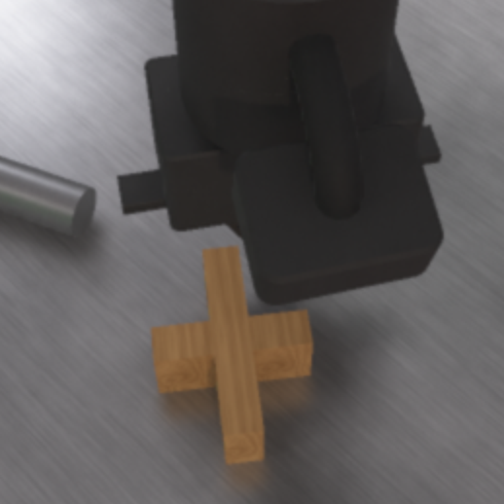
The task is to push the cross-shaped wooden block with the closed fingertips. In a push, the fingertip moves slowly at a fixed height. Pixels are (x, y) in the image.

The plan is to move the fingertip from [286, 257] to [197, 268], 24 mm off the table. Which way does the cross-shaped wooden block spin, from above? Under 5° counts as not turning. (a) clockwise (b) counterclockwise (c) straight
b

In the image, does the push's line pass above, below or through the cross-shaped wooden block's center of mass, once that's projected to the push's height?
Above it

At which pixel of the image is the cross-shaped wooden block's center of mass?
[232, 351]

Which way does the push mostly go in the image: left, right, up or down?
left
